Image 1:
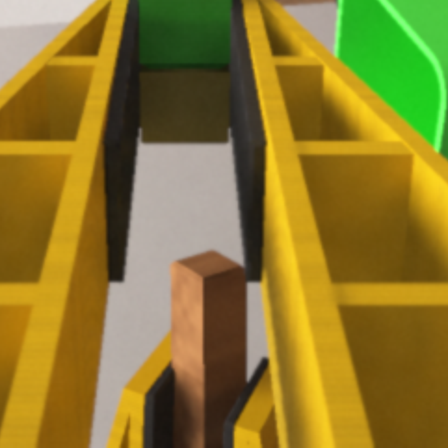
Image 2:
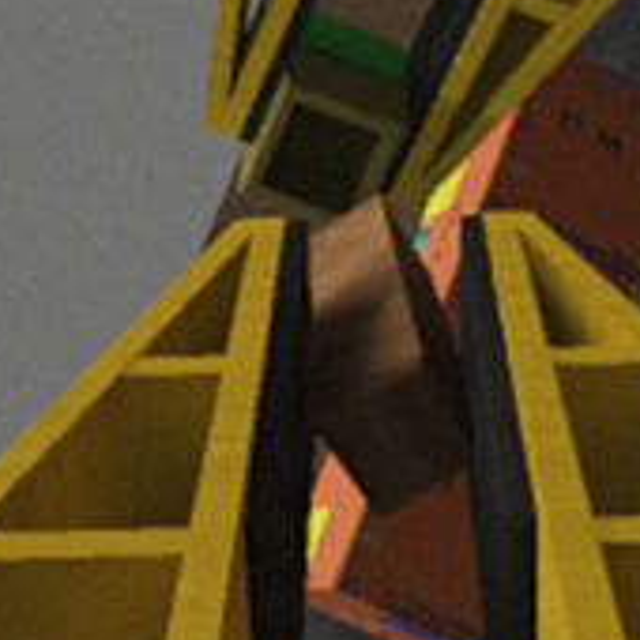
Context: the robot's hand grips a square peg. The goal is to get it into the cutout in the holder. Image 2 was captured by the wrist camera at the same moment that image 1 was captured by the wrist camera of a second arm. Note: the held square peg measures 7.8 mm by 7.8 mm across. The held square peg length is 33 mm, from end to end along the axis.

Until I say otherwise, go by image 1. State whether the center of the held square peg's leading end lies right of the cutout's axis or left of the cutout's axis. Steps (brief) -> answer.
Leading end at [208, 262], cutout at [184, 127]
Gap along the axis ≈ 20.0 mm
Pushed straight in, it lands at [209, 131]
Its miss has a component of 24.0 px right
Scale that way ≈ 7.18 px/mm
Offset = 24.0 / 7.18 = 3.3 mm
=> right
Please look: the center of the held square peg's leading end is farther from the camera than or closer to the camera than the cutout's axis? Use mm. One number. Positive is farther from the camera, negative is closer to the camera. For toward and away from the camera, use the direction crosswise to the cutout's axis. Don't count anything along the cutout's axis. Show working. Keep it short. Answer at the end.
Image 1: leading end at [208, 262], cutout at [184, 127]
Image 2: leading end at [363, 259], cutout at [322, 160]
Let g be the gap along the axis, d the offset away from image 1's camera, and s the offset to the right in image 1
s ≈ 3.3 mm
In image 1 it looks 19.0 mm out along the axis: 0.92 g - 0.39 d + 0.01 s = 19.0
In image 2 it looks 7.5 mm out along the axis: 0.39 g + 0.87 d + 0.28 s = 7.5
Solving: g = 20.0 mm, d = -1.4 mm
=> -1.4
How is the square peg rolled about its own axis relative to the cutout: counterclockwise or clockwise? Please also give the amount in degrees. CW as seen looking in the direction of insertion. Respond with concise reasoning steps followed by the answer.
Across its leading end, its midline runs from [188, 269] to [226, 257]
Matched to the cutout, that would run from [184, 263] to [231, 262]
So it's rolled about 35° clockwise
=> clockwise, 35°
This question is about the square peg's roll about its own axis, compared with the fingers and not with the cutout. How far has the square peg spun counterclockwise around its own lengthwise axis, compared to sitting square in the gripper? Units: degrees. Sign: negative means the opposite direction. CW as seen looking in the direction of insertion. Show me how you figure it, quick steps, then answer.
Across its leading end, its midline runs from [188, 269] to [226, 257]
Square in the fingers, that would run from [198, 272] to [216, 253]
So it's rolled about 31° counterclockwise
=> 31
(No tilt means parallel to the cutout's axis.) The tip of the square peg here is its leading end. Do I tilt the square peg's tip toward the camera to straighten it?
Yes.
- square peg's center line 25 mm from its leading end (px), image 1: [209, 432]
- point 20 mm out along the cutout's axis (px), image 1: [184, 256]
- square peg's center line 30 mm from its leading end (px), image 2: [396, 417]
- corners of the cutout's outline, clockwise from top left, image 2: [294, 100], [387, 136], [349, 219], [258, 185]
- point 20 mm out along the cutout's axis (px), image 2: [316, 260]
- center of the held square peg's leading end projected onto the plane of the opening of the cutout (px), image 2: [363, 159]
